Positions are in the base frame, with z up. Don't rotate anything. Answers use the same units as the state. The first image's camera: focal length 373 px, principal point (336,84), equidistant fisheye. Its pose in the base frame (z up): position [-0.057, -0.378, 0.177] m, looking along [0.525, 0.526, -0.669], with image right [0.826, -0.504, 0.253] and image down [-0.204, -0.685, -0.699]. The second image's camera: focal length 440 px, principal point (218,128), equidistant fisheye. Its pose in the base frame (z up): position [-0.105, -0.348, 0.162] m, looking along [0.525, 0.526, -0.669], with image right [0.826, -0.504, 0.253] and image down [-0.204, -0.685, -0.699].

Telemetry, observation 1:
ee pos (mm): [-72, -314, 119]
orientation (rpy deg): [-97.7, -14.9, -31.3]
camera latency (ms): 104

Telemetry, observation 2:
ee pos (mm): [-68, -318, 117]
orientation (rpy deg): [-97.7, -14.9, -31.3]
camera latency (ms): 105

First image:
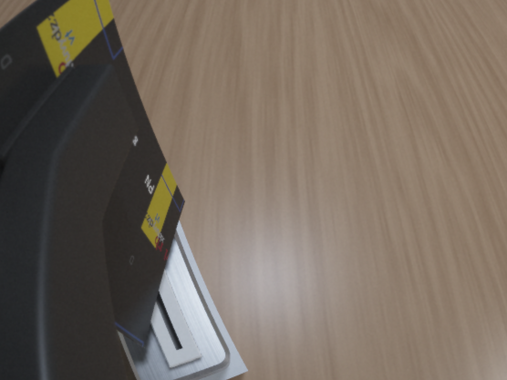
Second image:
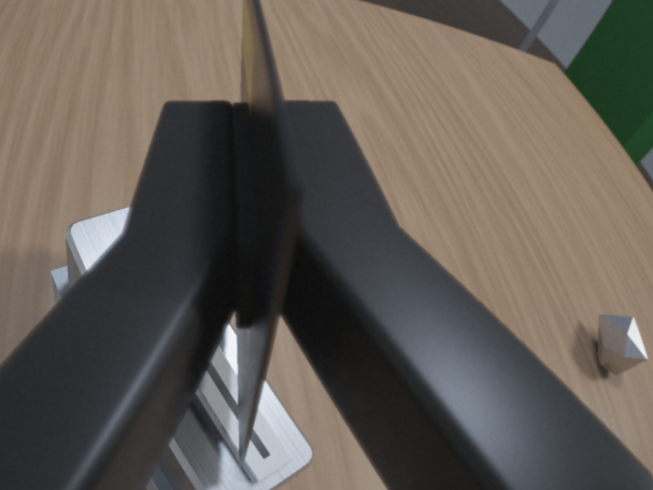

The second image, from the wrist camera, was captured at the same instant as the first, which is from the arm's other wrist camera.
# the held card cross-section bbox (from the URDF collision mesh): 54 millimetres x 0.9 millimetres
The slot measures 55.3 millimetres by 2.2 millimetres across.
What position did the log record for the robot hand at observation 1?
[-72, -314, 119]

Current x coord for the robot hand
-68 mm
